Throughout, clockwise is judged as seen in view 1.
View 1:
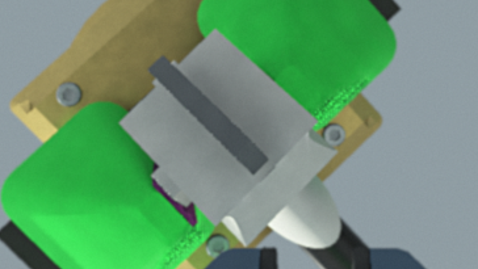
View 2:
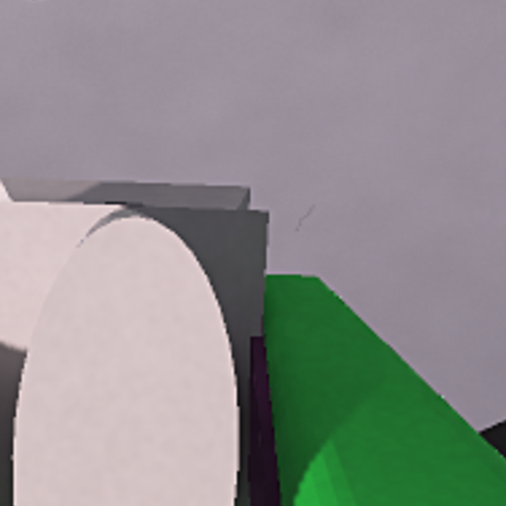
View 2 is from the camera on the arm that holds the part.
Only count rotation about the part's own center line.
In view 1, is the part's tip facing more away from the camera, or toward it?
Toward
